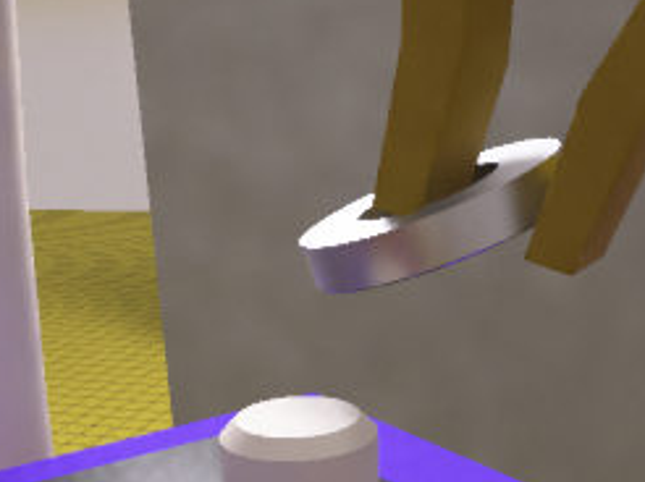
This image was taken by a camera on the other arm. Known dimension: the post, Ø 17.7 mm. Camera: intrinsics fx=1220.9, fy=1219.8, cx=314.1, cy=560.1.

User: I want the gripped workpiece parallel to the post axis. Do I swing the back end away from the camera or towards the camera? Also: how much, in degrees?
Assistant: 1° towards
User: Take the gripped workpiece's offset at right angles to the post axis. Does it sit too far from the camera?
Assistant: Yes.
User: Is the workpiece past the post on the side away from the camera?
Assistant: Yes
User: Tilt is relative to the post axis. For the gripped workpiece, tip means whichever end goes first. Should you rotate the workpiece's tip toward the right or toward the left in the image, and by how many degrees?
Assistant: Toward the left, 18°
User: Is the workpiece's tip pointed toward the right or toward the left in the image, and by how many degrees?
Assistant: Toward the right, 18°
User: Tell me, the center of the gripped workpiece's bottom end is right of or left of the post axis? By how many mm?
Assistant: 17 mm right
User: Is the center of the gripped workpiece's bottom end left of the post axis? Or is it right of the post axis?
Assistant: Right
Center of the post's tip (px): (297, 416)
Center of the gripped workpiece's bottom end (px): (442, 237)
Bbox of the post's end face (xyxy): [235, 396, 359, 437]
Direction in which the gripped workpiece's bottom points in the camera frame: [0.36, 0.85, 0.38]
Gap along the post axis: 13 mm
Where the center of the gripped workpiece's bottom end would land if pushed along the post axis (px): (442, 343)
